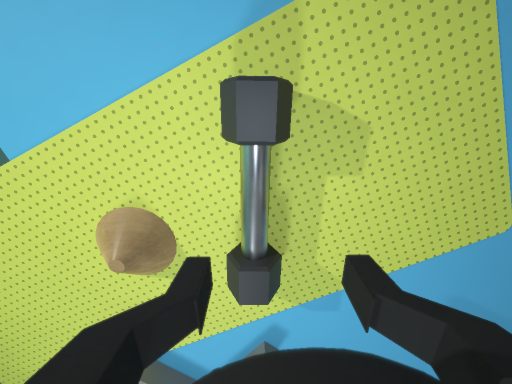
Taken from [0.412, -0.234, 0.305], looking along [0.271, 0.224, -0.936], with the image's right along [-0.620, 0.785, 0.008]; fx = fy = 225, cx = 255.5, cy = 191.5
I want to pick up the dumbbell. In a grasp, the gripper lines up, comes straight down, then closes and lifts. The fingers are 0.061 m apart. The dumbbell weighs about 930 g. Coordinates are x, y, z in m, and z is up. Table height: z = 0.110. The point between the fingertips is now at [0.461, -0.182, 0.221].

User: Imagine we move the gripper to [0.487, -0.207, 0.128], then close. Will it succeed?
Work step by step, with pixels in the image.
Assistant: Open fingertips: [189, 202] and [260, 201]
Their height above the table: 0.018 m
Way in: a finger hits the dumbbell at [261, 199].
Answer: No.

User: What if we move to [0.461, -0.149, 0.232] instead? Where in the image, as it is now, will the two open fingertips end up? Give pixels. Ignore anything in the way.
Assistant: [267, 324] and [403, 322]

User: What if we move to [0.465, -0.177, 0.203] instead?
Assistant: [220, 258] and [331, 256]

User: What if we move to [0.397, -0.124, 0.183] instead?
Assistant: [364, 208] and [465, 207]

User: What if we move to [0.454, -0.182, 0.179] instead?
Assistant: [229, 218] and [326, 217]
